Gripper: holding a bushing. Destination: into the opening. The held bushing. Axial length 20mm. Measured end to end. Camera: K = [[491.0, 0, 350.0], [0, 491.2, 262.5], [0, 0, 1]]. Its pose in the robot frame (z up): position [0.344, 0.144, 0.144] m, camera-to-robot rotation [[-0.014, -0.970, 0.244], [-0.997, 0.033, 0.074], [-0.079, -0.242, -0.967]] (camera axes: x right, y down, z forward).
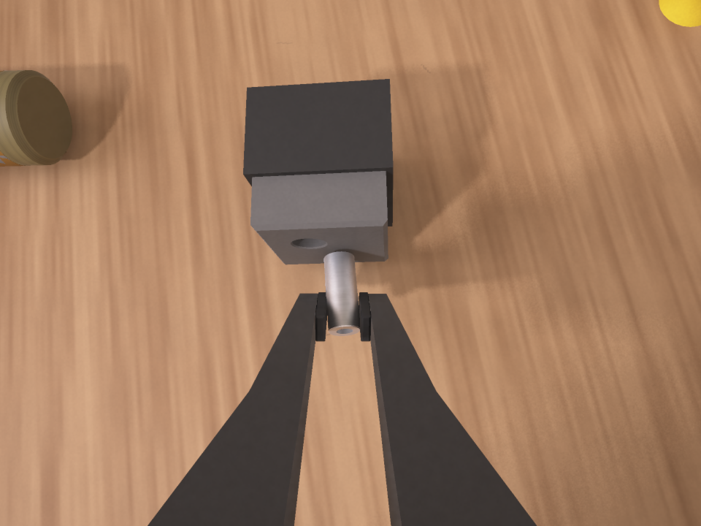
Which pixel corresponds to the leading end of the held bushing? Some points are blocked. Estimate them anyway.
[339, 258]

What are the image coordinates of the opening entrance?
[309, 243]

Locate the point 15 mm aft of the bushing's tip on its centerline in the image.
[343, 312]

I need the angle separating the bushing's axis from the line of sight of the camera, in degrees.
64°

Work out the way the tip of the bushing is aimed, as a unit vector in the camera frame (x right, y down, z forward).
[-0.08, -0.90, 0.43]

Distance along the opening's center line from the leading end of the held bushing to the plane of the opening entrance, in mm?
1.9 mm

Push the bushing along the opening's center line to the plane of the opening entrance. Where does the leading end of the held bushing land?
[339, 251]

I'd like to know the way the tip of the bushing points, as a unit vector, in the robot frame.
[0.98, 0.08, -0.19]

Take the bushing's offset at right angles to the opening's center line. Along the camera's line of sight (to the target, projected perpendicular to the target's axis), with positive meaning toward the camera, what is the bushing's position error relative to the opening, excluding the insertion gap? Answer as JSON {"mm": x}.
{"mm": -7.0}

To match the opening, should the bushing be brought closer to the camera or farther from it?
Closer

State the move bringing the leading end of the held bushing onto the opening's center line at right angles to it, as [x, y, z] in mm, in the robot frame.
[0.0, 6.7, 7.9]

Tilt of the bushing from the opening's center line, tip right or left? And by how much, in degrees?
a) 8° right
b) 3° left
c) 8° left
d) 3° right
b

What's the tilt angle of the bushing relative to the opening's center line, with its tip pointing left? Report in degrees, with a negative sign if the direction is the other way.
3

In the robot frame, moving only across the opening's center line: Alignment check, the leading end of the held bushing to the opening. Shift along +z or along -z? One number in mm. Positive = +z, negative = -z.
7.9

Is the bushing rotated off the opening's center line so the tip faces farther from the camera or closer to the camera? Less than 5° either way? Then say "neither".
farther

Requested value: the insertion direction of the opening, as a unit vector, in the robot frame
[1.00, 0.00, 0.00]
